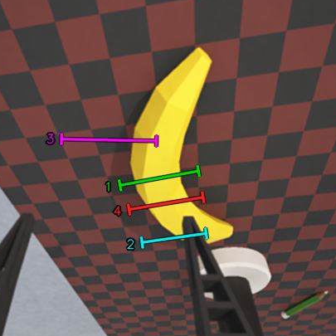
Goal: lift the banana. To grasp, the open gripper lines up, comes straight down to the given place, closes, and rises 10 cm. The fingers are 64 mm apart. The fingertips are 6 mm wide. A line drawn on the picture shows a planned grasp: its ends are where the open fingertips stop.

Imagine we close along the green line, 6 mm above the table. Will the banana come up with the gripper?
Yes
